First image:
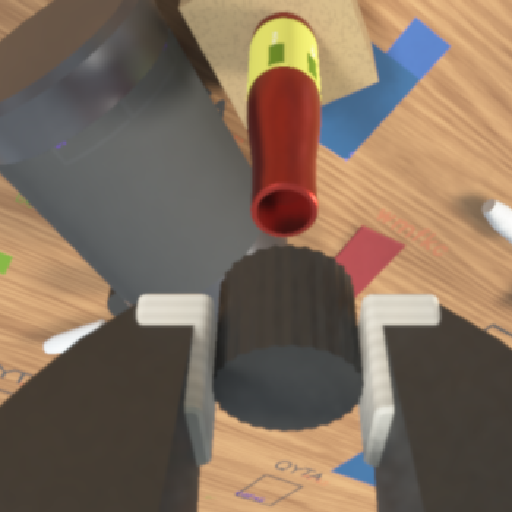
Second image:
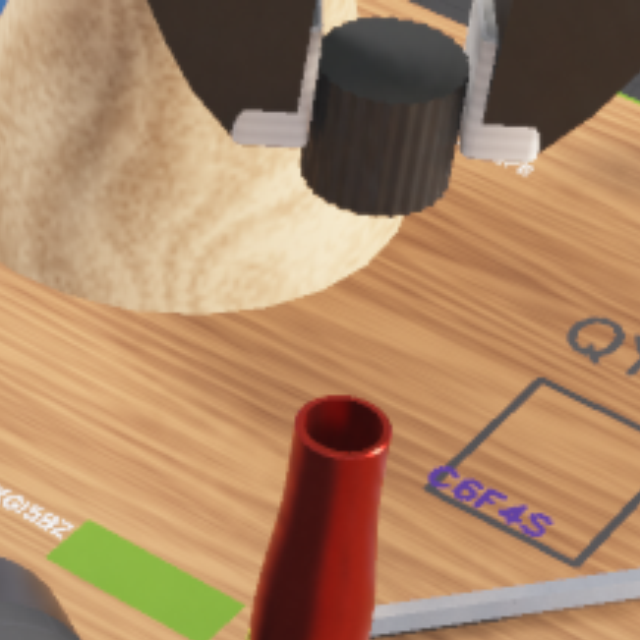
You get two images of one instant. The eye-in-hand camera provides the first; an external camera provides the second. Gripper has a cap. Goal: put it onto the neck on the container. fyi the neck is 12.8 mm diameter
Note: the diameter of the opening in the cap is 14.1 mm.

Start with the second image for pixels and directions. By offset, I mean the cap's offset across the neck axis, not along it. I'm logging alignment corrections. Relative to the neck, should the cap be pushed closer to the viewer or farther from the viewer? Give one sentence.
It should be pushed closer to the viewer.
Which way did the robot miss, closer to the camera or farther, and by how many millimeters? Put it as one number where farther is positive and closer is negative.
+11.1 mm
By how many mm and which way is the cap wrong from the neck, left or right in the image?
1.4 mm left
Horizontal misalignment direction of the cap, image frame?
left
